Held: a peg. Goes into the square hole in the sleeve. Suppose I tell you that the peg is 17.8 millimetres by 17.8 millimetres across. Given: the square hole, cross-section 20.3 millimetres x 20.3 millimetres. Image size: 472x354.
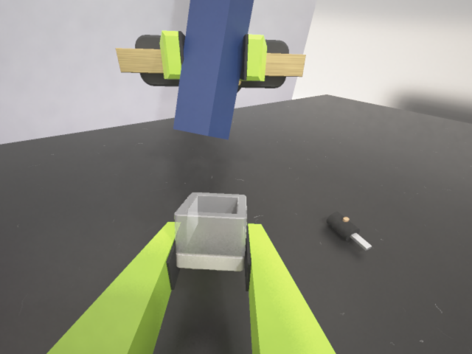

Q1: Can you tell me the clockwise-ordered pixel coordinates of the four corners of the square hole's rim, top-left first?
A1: [197, 194], [238, 196], [236, 213], [186, 210]
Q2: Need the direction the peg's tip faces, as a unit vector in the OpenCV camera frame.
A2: [-0.19, 0.97, 0.18]
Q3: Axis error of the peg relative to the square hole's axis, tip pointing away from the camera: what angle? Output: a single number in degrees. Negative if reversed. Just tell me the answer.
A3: -1.7
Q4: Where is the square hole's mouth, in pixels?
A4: [215, 203]
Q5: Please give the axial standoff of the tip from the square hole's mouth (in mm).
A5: 30
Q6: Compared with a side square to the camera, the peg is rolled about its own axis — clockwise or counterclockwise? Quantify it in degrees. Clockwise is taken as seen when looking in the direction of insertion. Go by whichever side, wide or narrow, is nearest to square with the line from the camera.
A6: 34.7 deg clockwise
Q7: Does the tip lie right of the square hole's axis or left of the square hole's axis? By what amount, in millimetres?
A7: 6 mm left
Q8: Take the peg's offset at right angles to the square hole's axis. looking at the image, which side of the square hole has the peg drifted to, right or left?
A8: left
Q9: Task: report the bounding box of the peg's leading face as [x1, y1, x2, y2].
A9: [173, 129, 228, 139]
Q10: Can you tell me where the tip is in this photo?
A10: [202, 134]
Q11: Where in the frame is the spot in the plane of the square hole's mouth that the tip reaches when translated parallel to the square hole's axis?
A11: [202, 197]
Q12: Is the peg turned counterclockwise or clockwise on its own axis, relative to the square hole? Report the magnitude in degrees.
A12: 23.3 deg clockwise
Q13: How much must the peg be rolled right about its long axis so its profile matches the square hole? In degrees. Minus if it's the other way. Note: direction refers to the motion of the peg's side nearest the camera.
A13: 23.3
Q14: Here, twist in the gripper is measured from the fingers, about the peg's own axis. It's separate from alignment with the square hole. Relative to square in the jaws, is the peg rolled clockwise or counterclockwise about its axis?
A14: Clockwise
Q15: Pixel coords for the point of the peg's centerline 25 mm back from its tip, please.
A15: [211, 75]
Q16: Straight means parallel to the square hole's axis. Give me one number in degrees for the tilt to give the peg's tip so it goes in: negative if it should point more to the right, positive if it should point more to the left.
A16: -9.0°
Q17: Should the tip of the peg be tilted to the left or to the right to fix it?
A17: The tip should be tilted to the right.
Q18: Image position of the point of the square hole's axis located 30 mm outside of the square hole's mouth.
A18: [216, 135]
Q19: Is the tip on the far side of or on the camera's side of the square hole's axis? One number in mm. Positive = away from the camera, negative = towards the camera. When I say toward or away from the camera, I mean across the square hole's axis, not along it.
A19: 8
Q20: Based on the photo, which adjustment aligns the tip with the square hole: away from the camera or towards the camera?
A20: Towards
